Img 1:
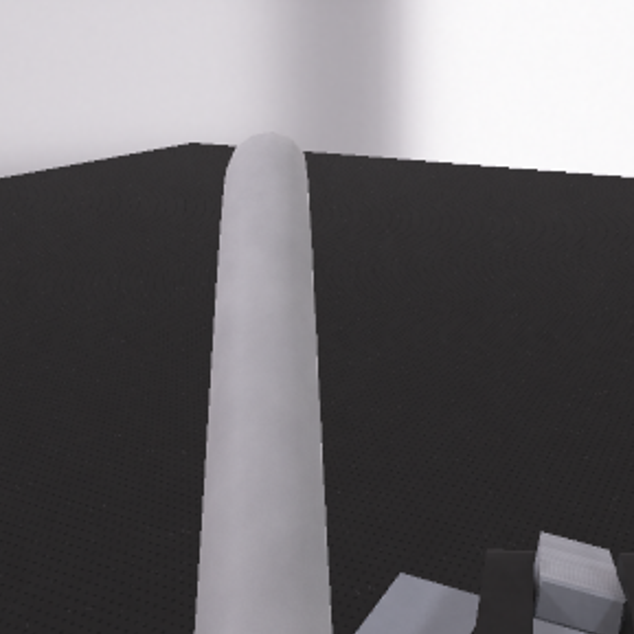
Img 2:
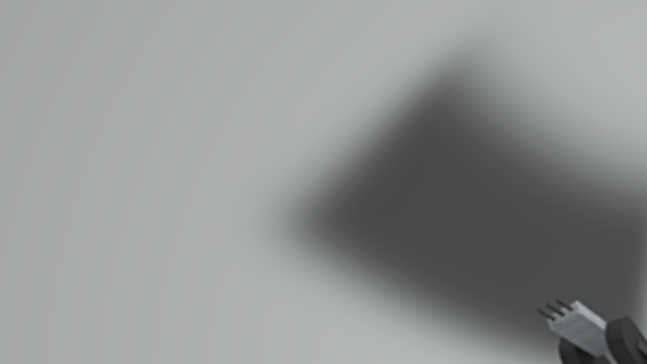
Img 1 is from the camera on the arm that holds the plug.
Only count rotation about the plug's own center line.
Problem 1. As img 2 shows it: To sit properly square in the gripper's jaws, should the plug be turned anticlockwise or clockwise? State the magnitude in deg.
Clockwise, 12°
